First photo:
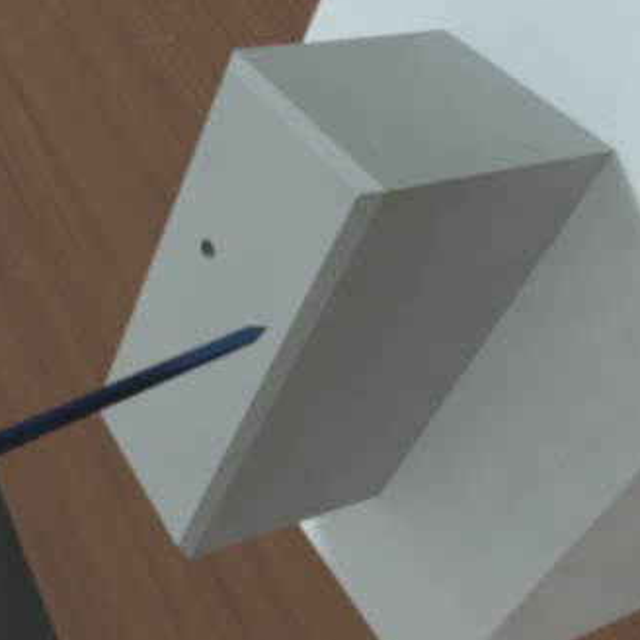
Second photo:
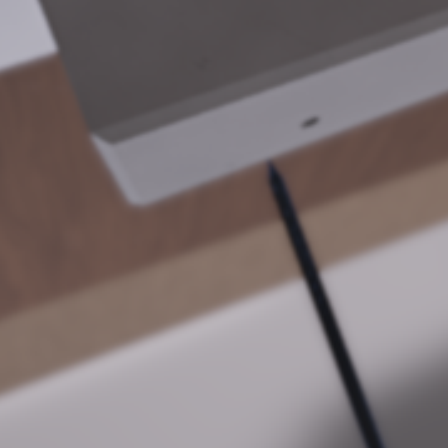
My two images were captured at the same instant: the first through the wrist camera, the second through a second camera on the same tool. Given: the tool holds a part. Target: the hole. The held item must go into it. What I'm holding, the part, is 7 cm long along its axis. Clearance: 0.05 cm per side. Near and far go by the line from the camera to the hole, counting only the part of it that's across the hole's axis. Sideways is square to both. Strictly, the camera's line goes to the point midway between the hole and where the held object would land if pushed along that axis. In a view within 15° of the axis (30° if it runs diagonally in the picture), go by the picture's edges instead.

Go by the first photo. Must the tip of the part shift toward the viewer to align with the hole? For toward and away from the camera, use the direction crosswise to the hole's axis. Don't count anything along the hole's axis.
no

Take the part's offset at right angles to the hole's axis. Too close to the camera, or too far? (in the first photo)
Too close.

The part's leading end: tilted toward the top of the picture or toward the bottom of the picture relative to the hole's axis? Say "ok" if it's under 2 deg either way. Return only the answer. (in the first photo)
up

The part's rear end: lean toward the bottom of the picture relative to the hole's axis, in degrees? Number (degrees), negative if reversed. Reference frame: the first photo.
6

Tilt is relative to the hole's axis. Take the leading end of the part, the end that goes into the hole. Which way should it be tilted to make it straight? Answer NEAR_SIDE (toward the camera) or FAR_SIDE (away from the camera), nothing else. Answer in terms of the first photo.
NEAR_SIDE
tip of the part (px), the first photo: (266, 327)
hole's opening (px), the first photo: (207, 249)
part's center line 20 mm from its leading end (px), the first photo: (136, 383)
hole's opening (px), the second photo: (310, 122)
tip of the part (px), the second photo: (268, 159)
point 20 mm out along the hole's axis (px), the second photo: (370, 253)
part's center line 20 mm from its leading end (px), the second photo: (328, 320)
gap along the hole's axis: 9.2 mm
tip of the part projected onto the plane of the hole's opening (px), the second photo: (237, 88)
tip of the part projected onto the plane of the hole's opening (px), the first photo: (330, 312)

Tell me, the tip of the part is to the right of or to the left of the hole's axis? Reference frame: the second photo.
left

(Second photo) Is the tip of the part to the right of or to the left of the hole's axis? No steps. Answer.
left
